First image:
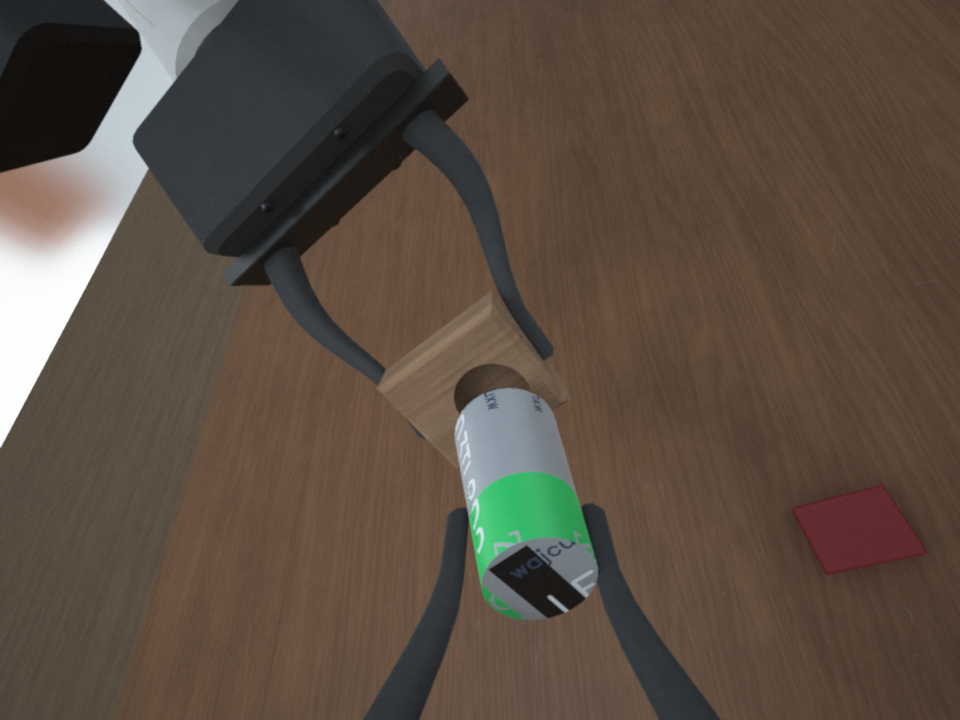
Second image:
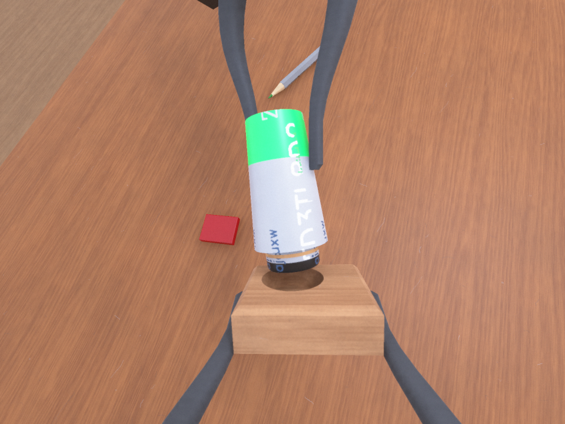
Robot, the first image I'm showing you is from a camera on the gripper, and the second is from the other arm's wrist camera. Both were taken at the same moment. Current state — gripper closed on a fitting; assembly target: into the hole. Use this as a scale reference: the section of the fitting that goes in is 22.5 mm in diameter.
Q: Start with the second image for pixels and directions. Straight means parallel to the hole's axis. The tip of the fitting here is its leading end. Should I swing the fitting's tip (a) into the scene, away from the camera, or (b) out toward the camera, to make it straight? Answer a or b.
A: a
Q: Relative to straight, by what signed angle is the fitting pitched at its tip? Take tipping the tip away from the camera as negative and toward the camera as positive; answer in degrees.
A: +5°
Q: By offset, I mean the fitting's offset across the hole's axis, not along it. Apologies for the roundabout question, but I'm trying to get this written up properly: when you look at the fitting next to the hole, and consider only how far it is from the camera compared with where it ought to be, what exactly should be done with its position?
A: Move it closer to the camera
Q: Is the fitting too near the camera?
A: No
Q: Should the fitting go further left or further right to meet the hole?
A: left
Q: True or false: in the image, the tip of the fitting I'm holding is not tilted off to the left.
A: True
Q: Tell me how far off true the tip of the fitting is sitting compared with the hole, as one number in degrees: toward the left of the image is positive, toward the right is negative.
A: -6°
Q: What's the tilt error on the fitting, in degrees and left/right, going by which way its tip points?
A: 6° right
